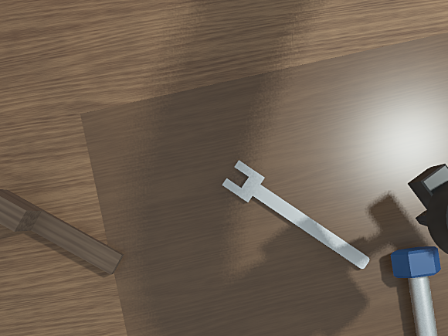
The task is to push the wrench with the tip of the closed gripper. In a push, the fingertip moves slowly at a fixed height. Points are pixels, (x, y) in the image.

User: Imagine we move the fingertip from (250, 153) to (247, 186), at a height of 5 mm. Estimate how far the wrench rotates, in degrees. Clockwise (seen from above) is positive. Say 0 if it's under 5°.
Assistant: -13
